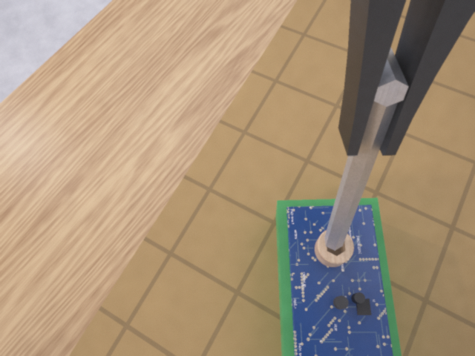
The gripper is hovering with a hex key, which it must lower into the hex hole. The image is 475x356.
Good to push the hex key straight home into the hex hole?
Not yet. Tilt the hex key's top 17 degrees toward the bottom of the picture, pivoting on its tip. Move the hex key 1.3 mm to the right and 1.1 mm toward the bottom of the picture. Then slide it straight in.
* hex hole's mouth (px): [335, 245]
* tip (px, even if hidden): [333, 242]
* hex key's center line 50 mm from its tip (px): [357, 169]
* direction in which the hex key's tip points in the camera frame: [0.05, 0.62, 0.78]
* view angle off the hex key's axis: 30 degrees
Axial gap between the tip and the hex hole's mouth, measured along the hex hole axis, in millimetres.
Hard to tell from nearly end-on: about 0 to 9 mm. A side view would help.
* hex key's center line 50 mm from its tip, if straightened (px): [360, 210]
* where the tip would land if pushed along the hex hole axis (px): [332, 243]
